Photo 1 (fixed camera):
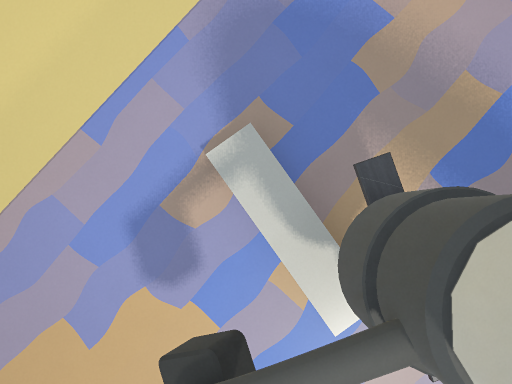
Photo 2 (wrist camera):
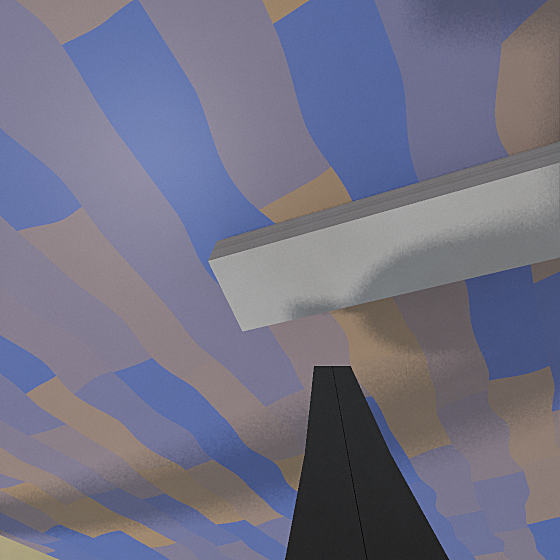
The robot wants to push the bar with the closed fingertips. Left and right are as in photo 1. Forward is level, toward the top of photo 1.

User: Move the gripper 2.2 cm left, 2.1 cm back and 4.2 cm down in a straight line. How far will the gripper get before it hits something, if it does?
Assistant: About 2.5 cm
